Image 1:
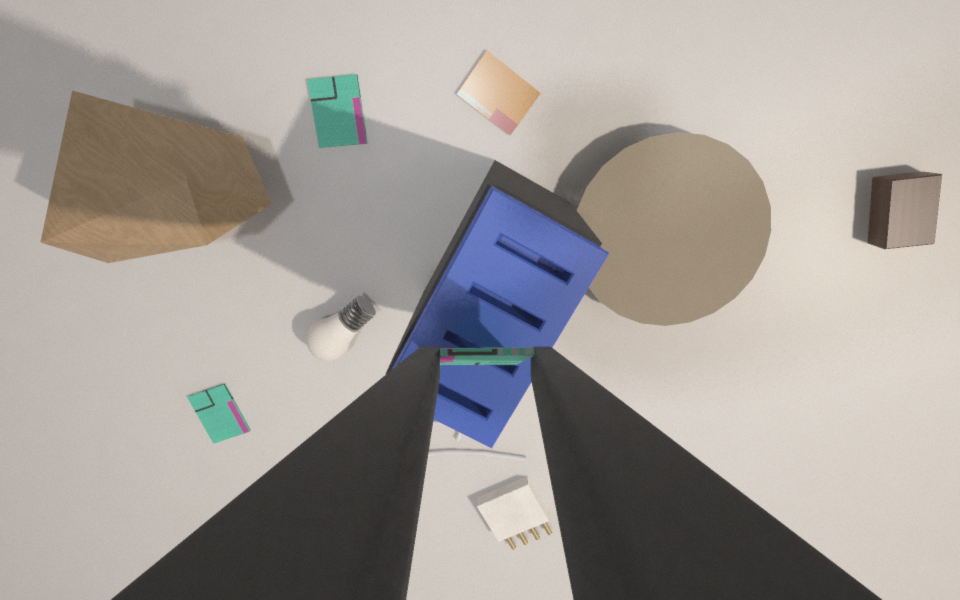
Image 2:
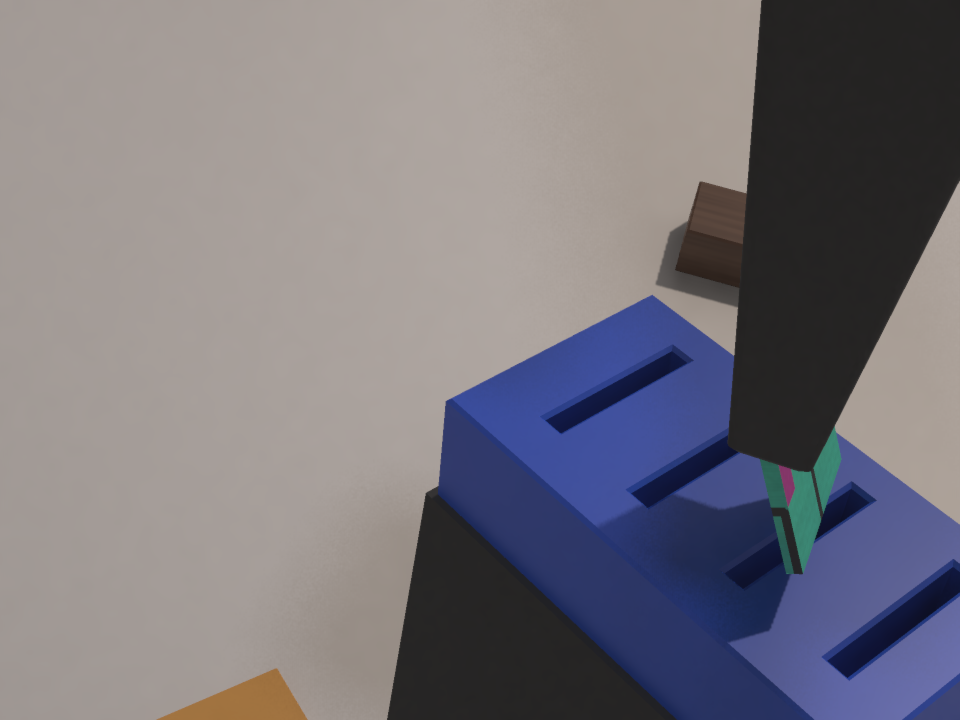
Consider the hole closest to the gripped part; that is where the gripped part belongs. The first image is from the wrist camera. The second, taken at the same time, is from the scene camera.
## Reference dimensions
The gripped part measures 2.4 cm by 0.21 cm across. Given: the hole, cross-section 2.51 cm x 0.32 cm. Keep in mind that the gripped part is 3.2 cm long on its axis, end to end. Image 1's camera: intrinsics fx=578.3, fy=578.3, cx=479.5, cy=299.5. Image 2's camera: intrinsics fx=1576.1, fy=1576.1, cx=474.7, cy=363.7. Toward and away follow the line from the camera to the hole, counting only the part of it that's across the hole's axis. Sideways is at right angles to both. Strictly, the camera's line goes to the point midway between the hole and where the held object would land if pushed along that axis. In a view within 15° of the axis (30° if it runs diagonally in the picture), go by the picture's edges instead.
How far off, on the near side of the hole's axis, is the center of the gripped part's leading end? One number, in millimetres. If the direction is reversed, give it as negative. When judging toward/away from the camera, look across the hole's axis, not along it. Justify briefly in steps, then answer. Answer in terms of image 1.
Image 1: leading end at (477, 361), hole at (480, 353)
Image 2: leading end at (815, 515), hole at (800, 533)
Let g be the gap along the axis, d the offset away from image 1's camera, and s the offset to the right in image 1
s ≈ -0.7 mm
In image 1 it looks 2.5 mm out along the axis: 0.31 g + 0.95 d + 0.01 s = 2.5
In image 2 it looks 2.9 mm out along the axis: 0.7 g + 0.71 s = 2.9
Solving: g = 4.9 mm, d = 1.1 mm
So: -1.1
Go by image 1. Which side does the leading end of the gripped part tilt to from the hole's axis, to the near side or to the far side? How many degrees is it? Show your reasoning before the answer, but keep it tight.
Leading end at (477, 361)
30 mm back along its center line: (487, 352)
If it were straight, that would be at (477, 399)
The difference has a component of 43.6 px to the near side
At about 3.66 px/mm, that's 43.6 / 3.66 = 11.9 mm
Its tail end leans asin(11.9 / 30) = 23° that way, so its leading end points to the far side
So: 23 deg to the far side
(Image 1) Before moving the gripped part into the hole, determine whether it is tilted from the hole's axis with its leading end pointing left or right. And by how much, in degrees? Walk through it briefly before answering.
Leading end at (477, 361)
30 mm back along its center line: (487, 352)
If it were straight, that would be at (477, 399)
The difference has a component of 9.3 px right
At about 3.88 px/mm, that's 9.3 / 3.88 = 2.4 mm
Its tail end leans asin(2.4 / 30) = 5° that way, so its leading end points left
So: 5 deg left
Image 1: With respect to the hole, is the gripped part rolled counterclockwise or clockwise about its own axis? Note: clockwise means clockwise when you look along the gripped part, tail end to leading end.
counterclockwise
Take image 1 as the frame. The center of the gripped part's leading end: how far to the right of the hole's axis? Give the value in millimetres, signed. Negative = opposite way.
-0.7
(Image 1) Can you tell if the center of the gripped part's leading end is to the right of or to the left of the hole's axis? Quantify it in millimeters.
0.7 mm left
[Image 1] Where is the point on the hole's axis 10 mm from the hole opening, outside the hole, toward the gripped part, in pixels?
(480, 363)
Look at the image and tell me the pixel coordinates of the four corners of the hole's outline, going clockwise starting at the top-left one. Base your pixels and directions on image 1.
(447, 330), (517, 366), (512, 375), (442, 339)
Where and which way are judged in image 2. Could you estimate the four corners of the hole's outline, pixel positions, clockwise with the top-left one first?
(725, 570), (852, 485), (870, 499), (743, 585)
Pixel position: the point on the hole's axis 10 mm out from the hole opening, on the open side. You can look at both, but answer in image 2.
(816, 480)
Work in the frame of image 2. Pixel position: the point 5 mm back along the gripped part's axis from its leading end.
(808, 483)
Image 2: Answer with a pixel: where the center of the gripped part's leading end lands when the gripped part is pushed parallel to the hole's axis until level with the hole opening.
(807, 540)
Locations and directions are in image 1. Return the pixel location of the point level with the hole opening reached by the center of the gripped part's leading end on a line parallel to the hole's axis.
(477, 356)
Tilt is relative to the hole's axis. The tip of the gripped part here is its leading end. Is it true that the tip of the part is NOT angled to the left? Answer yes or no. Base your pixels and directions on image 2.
yes
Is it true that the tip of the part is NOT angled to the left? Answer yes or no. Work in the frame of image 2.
yes
